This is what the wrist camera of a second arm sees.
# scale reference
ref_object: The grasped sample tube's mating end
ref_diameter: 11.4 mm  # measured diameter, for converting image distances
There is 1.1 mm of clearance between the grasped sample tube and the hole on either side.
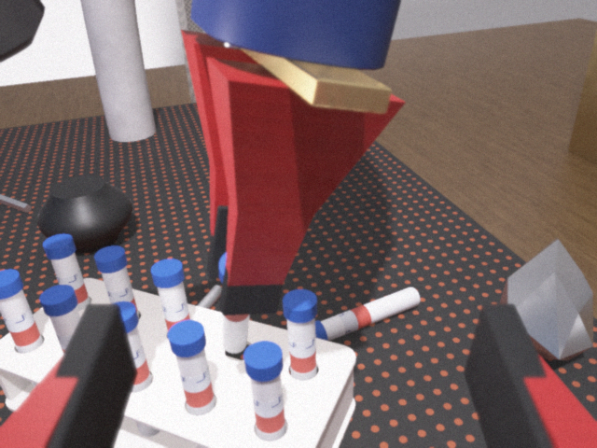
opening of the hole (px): (239, 350)
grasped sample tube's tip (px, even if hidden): (234, 342)
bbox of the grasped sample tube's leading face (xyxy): [223, 332, 245, 352]
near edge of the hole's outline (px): (240, 360)
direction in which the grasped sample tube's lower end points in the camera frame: [-0.12, 0.57, 0.81]
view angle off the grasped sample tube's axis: 23°
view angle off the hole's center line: 47°
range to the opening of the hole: 24.9 cm
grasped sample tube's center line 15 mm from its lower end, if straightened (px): (230, 317)
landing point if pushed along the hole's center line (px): (235, 346)

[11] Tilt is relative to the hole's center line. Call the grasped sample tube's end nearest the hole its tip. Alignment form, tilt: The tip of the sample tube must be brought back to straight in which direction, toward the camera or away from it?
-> The tip must be brought back 25° toward the camera.

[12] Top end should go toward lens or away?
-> away

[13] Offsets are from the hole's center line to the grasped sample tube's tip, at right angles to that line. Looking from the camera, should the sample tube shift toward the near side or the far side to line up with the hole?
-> Near side

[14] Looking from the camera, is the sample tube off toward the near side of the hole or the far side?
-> Far side

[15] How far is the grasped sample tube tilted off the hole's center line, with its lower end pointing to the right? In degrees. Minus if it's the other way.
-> -5
